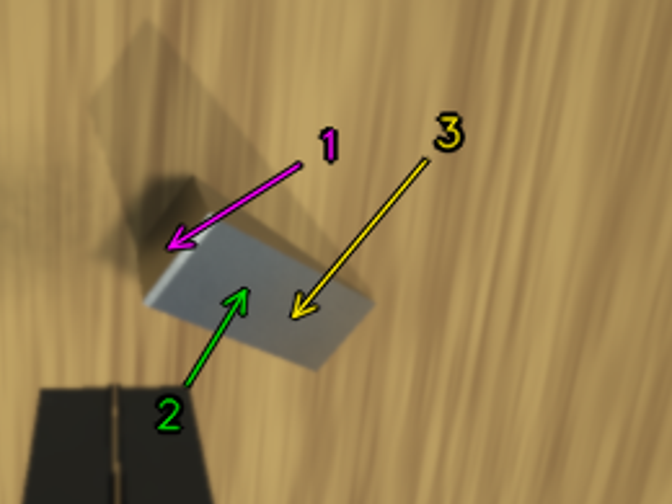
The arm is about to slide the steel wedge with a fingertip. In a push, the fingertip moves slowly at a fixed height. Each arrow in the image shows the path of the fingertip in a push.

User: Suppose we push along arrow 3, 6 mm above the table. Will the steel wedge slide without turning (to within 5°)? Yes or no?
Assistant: No
